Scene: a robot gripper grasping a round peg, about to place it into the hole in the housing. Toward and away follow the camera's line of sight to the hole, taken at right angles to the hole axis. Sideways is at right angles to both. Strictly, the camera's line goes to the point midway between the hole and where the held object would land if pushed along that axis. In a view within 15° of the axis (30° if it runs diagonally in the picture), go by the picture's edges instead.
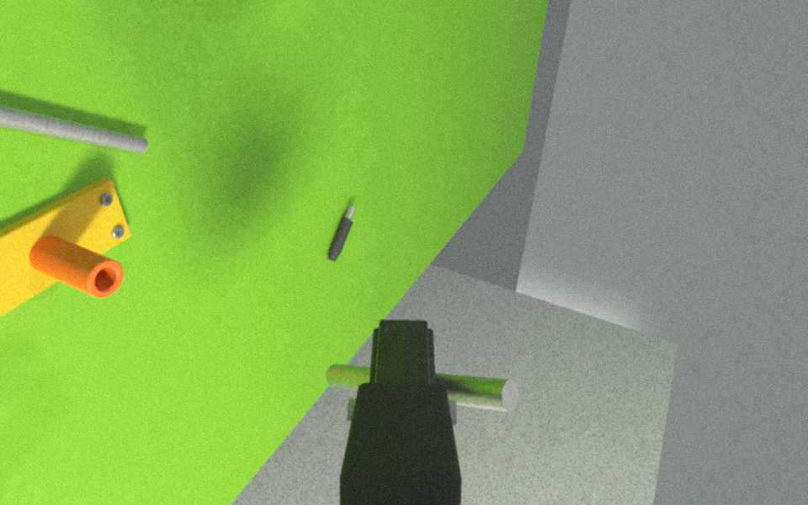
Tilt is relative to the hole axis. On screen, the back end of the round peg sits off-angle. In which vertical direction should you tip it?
Down
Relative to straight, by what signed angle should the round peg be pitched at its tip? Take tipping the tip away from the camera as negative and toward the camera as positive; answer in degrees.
+27°
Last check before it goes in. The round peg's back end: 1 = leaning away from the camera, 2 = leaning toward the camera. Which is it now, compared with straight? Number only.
2
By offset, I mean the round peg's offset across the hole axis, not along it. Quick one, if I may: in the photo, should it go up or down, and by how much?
Down, 1 mm
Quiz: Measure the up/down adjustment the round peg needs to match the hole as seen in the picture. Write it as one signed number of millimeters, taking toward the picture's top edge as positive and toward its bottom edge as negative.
-1 mm
